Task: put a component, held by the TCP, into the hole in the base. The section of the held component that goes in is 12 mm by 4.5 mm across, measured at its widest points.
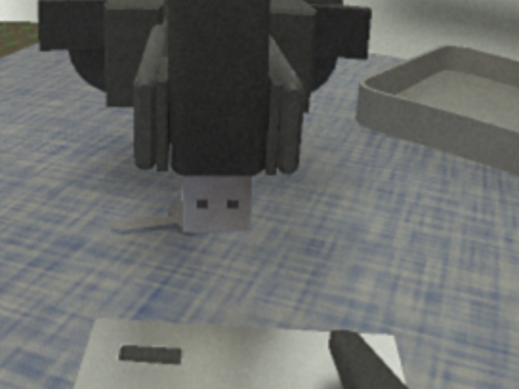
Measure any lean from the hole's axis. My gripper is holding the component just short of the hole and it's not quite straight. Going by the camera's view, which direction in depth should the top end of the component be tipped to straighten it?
Away from the camera
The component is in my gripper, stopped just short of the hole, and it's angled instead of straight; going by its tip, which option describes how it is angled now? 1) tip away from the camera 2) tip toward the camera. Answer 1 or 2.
1
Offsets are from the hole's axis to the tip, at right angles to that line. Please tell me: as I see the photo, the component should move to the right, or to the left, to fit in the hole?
To the left
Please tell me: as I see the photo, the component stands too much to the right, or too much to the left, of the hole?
Too much to the right
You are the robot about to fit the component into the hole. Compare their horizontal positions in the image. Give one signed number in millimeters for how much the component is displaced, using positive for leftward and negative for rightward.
-12.3 mm
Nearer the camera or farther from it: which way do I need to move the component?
Nearer the camera.
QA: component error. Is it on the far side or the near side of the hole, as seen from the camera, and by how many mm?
Far side, 1.0 mm
